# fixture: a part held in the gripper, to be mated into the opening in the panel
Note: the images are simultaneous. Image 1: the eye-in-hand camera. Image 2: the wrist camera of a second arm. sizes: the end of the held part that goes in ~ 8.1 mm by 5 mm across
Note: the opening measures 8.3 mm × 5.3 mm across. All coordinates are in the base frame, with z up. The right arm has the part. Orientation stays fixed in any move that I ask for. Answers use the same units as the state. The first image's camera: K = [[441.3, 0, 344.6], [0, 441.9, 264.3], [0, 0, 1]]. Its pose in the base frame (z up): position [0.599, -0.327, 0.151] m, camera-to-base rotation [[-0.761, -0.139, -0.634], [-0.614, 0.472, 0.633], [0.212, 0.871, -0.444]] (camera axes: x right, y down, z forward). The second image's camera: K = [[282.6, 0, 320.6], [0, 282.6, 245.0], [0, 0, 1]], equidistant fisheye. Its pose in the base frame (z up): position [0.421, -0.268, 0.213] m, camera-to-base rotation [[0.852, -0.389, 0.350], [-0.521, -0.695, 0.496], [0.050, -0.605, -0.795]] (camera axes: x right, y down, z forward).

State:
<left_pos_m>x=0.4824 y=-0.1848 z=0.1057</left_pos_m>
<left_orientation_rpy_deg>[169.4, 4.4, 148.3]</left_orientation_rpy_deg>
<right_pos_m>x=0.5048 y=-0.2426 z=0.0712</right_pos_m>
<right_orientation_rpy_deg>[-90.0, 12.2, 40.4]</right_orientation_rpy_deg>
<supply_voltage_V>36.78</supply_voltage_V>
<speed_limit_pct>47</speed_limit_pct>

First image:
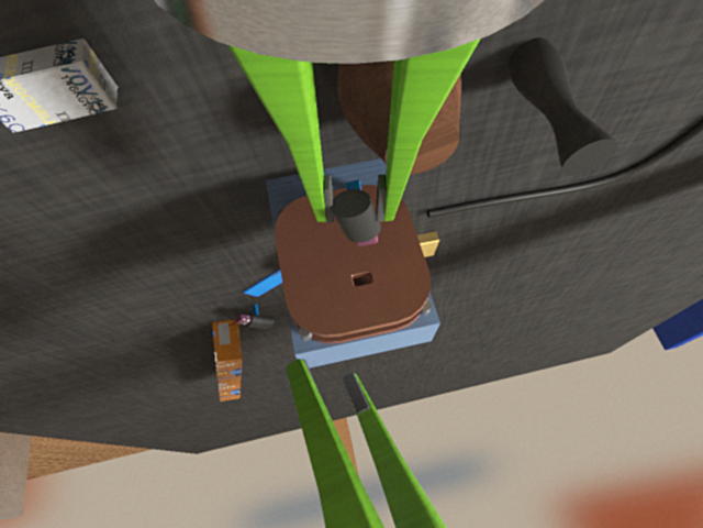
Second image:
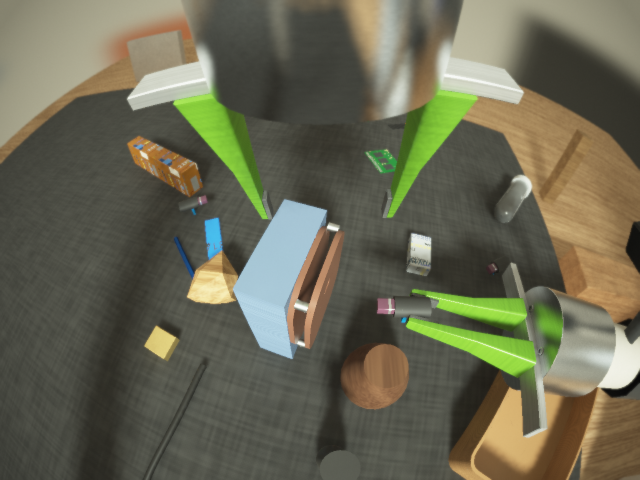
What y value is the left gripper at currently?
-0.1848
